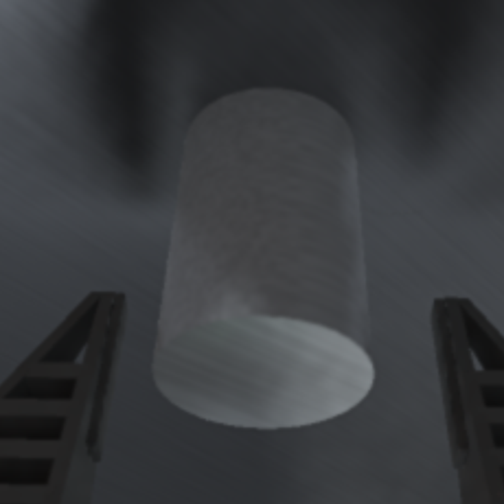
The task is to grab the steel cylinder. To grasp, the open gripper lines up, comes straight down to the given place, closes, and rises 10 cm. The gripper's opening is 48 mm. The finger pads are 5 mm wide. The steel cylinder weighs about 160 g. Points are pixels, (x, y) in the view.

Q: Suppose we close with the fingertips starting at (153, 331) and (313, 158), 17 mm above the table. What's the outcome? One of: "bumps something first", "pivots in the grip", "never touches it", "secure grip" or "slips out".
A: secure grip
